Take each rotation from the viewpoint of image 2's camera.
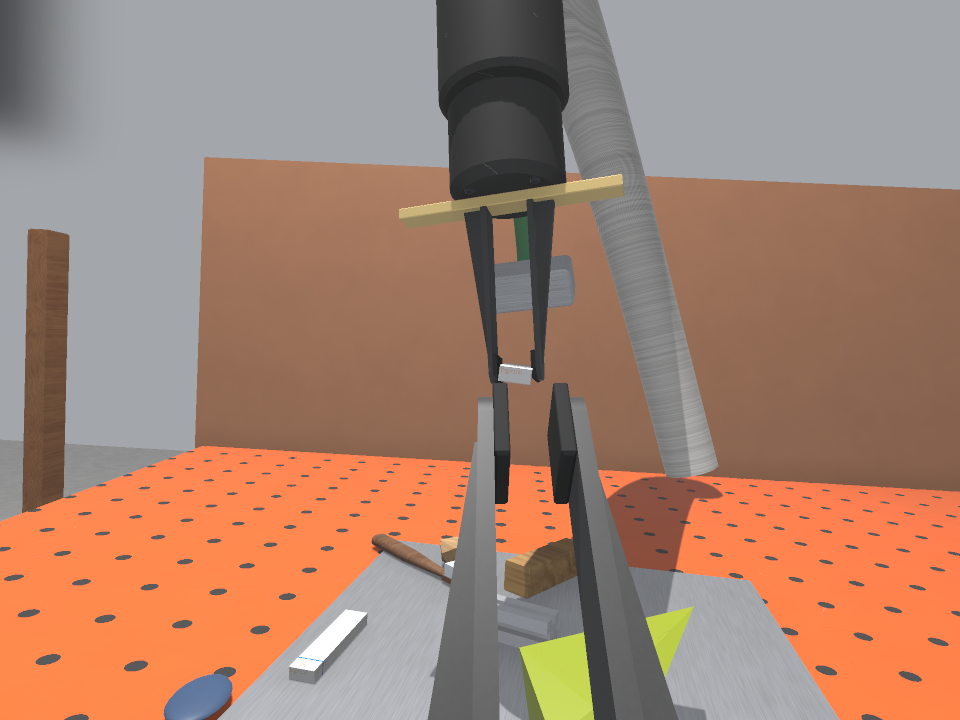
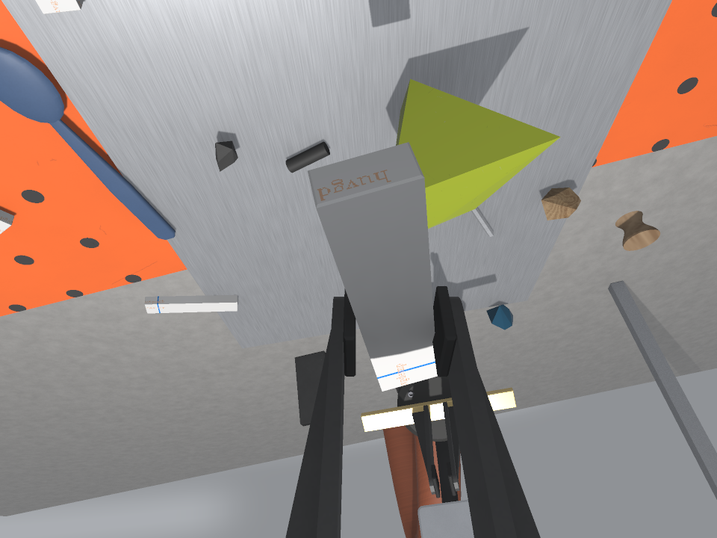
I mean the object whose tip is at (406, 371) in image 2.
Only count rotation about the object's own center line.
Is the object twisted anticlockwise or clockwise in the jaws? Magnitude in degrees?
13° anticlockwise
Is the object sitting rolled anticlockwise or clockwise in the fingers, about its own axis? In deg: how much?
13° anticlockwise
